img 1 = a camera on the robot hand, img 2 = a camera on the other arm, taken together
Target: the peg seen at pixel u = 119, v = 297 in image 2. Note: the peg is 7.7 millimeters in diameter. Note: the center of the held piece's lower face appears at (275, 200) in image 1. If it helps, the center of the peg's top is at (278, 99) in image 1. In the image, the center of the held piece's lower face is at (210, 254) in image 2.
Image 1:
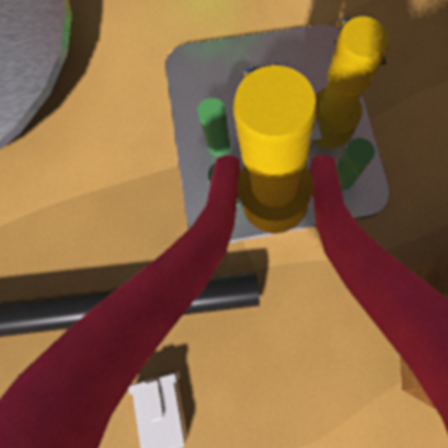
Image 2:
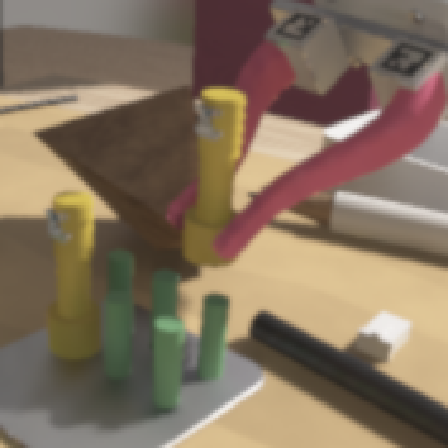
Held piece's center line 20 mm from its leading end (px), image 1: (275, 172)
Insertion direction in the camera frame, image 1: [-0.03, 0.29, 0.96]
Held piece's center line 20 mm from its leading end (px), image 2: (216, 191)
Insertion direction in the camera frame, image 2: [-0.01, 0.87, 0.50]
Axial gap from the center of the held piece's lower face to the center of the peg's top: 6.0 mm
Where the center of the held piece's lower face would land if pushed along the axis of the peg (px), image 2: (209, 272)
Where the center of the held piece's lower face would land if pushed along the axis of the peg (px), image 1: (274, 206)
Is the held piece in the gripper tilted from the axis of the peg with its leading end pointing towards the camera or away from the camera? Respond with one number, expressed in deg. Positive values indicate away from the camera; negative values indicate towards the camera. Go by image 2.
3.1
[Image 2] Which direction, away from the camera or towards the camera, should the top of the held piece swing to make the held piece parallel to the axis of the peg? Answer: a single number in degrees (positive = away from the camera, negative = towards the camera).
3.1
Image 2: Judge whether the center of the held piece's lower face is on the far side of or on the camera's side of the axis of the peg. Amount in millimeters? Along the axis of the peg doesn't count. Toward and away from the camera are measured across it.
17.9 mm to the far side
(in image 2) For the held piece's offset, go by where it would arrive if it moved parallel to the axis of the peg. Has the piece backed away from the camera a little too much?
Yes
